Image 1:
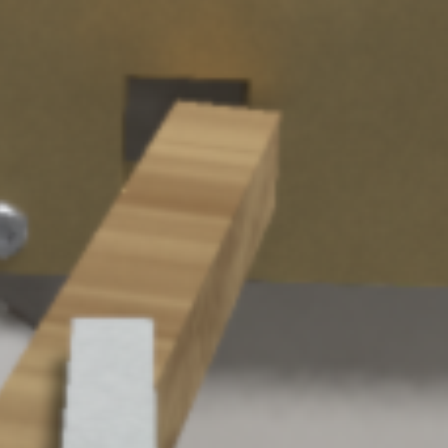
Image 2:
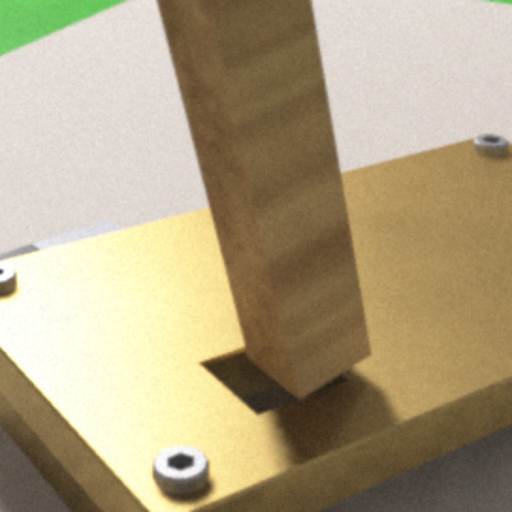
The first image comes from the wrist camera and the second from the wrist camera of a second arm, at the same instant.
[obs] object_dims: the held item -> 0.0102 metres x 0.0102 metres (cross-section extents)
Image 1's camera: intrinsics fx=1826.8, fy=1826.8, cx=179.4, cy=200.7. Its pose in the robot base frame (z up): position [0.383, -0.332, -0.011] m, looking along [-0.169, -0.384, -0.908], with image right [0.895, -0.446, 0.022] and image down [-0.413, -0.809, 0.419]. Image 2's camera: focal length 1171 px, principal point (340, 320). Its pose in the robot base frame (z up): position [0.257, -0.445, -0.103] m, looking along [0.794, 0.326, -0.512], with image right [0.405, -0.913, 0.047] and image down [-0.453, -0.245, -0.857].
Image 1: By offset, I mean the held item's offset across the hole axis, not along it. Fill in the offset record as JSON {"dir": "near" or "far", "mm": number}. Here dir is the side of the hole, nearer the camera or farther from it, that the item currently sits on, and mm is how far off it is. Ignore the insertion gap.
{"dir": "far", "mm": 1.8}

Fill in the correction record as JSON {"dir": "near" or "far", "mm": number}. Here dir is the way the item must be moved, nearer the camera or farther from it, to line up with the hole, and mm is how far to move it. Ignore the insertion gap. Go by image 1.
{"dir": "near", "mm": 1.8}

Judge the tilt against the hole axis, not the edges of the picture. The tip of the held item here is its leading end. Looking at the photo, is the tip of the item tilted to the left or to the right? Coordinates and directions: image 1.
To the right.

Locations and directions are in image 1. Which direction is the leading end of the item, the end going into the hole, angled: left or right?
right

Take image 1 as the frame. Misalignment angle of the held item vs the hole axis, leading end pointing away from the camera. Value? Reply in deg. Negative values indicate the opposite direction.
+2

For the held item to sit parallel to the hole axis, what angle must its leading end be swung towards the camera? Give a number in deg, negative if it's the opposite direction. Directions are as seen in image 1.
+2
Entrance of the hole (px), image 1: (184, 136)
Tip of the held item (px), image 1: (225, 155)
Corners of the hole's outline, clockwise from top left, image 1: (127, 78), (247, 82), (240, 191), (123, 188)
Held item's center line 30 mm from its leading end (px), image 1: (157, 290)
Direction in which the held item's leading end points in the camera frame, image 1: [0.21, -0.40, 0.89]
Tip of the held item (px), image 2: (309, 356)
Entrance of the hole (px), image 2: (272, 371)
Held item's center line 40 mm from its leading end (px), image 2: (239, 30)
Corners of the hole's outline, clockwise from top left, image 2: (201, 363), (285, 334), (344, 380), (258, 412)
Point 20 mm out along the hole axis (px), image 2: (276, 211)
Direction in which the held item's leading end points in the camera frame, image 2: [0.14, 0.77, 0.62]
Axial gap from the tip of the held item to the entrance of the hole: 1.4 mm
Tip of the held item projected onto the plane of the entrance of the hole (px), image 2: (308, 366)
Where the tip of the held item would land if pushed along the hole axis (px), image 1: (225, 149)

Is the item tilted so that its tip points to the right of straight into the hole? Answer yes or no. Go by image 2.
yes

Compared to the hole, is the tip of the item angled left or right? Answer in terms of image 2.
Right.
